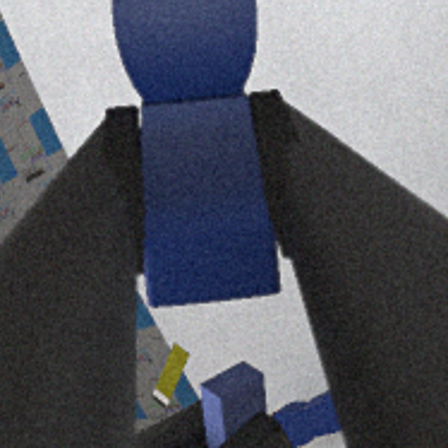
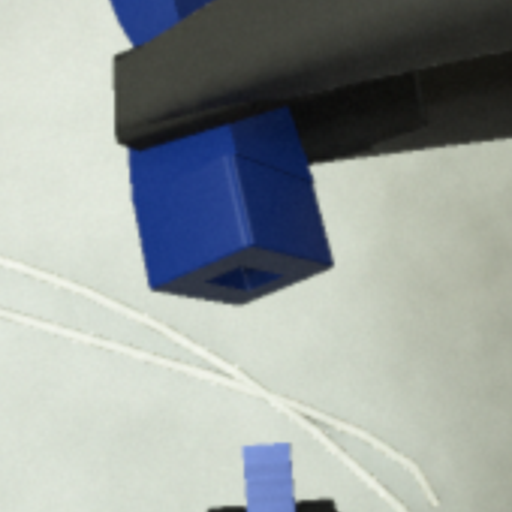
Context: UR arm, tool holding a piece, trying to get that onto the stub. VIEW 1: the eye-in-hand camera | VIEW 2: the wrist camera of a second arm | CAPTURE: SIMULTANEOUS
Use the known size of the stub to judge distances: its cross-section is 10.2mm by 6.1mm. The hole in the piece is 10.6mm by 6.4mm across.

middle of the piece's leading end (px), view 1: (212, 283)
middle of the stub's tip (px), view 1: (232, 379)
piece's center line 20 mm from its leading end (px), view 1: (201, 175)
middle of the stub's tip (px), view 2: (265, 445)
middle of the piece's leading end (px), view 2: (245, 279)
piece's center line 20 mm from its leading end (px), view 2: (215, 146)
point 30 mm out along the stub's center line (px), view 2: (248, 226)
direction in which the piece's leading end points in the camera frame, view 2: [0.21, 0.88, -0.43]
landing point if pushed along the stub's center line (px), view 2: (258, 445)
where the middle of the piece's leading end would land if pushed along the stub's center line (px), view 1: (223, 379)
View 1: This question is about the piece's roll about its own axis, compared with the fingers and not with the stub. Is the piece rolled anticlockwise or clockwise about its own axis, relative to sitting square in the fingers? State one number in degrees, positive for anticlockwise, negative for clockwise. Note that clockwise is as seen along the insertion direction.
0
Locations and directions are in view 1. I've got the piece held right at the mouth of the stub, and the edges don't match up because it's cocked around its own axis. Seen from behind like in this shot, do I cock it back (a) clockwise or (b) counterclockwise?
b
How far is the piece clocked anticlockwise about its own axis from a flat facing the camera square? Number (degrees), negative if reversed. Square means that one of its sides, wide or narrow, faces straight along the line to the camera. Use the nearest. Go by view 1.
1
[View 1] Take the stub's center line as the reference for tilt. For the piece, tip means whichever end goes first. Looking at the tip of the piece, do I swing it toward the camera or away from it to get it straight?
Away
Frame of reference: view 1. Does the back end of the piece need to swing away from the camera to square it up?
No
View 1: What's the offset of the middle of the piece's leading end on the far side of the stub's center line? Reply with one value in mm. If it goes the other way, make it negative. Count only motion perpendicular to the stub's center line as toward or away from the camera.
0
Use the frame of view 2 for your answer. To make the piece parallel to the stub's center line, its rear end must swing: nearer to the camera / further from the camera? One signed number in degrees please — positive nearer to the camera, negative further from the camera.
6
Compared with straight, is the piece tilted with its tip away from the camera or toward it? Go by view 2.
It's tilted with its tip toward the camera.
